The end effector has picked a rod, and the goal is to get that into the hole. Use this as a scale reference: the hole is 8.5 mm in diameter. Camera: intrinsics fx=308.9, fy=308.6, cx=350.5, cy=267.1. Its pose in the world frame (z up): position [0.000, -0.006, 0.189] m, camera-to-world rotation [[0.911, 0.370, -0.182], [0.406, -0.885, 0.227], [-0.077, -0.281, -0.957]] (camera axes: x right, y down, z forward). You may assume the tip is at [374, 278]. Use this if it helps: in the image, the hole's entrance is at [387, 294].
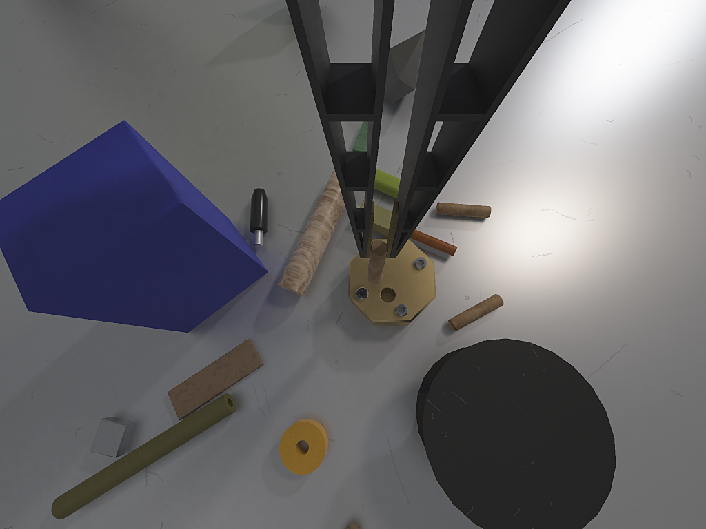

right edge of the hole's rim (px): [395, 294]
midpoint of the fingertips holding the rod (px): [377, 252]
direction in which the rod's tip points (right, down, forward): [0.01, 0.44, 0.90]
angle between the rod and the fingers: 2°
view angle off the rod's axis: 24°
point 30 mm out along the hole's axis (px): [390, 282]
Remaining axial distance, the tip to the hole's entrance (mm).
Can't tell exactly when looking along the axis: probably 8 to 27 mm. A look from the side would settle it.
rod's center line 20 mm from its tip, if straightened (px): [374, 267]
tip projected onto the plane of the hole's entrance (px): [374, 282]
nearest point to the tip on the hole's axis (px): [388, 290]
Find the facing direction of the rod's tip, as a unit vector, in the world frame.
[0.01, -0.18, -0.98]
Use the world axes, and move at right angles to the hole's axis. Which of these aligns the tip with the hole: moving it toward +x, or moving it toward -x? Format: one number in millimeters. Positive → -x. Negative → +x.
-9.5
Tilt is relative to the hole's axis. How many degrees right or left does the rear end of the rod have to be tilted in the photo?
4° left.
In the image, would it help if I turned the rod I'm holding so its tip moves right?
Yes
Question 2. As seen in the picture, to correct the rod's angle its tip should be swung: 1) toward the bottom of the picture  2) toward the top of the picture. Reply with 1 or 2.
2
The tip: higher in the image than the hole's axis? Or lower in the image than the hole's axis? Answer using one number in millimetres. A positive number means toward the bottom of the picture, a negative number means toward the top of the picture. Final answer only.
-7.1
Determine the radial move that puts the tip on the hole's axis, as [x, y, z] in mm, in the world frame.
[9.5, -3.5, 0.0]
